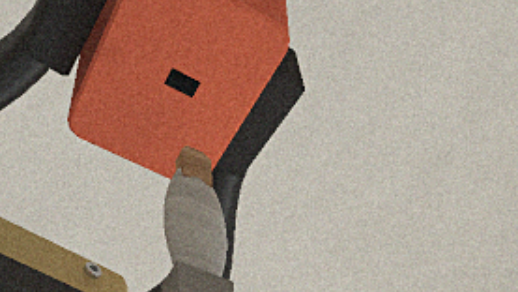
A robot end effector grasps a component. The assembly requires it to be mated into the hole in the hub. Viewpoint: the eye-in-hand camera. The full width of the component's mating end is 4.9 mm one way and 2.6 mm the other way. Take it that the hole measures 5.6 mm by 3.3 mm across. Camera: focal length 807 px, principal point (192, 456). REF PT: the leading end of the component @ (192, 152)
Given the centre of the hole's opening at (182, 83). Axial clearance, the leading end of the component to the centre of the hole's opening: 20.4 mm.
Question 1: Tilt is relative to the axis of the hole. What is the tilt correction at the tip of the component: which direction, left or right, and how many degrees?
Right, 2°

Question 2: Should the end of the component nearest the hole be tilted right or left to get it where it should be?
right

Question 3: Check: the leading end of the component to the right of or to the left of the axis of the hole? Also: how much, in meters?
Right, 0.0022 m

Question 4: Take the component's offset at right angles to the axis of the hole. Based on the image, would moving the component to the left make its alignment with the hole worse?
No

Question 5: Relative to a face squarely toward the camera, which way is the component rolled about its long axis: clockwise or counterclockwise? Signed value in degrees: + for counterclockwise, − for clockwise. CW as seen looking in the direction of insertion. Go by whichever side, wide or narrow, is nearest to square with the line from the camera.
-29

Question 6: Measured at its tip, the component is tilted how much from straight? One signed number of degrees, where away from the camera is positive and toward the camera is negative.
+2°

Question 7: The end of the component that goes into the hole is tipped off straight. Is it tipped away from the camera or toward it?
away

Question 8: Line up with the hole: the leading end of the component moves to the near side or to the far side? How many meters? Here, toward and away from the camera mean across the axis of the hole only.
Far side, 0.0005 m

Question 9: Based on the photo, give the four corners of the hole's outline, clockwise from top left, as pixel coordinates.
(172, 67), (201, 82), (192, 98), (163, 83)

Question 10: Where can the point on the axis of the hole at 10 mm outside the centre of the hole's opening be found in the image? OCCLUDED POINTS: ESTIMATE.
(180, 116)

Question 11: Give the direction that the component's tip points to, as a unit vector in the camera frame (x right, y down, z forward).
[-0.02, -0.80, 0.60]

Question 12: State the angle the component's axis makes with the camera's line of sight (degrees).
33°

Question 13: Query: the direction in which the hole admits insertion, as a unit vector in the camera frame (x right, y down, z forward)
[0.02, -0.82, 0.58]

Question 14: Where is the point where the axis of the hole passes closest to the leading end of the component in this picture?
(178, 154)
